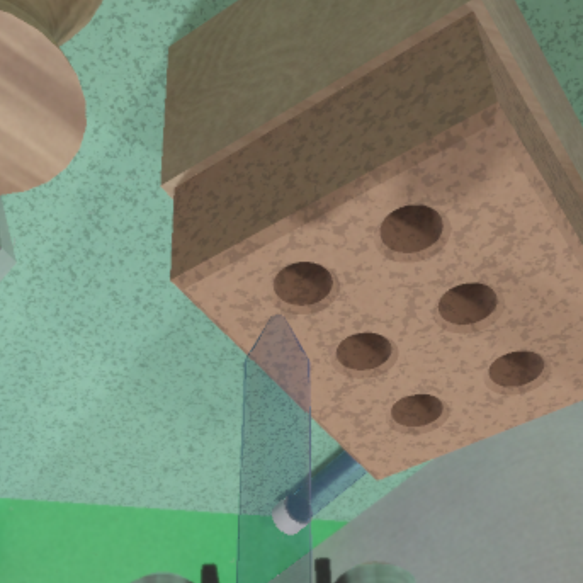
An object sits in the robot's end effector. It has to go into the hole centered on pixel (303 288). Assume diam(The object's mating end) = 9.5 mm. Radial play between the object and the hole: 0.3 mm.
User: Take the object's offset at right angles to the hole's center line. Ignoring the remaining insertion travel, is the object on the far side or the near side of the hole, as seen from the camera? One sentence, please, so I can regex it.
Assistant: It is on the near side.

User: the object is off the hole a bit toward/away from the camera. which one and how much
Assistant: toward, 11.6 mm

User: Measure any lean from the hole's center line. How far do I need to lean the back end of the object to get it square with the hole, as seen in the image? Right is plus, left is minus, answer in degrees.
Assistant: 3°

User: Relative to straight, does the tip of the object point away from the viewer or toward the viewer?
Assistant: toward

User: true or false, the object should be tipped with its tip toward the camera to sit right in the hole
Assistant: false

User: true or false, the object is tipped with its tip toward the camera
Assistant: true

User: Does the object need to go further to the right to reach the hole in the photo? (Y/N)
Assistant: Y
